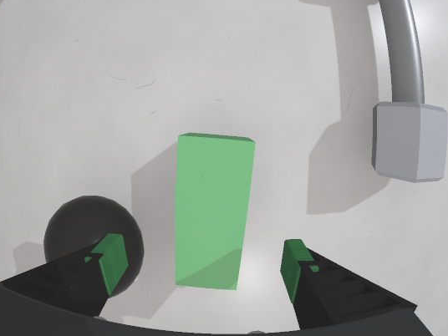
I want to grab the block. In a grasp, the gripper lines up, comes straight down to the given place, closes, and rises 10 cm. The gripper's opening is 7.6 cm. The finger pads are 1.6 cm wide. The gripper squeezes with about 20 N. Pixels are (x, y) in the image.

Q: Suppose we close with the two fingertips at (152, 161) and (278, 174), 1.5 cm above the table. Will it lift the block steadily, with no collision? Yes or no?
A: Yes
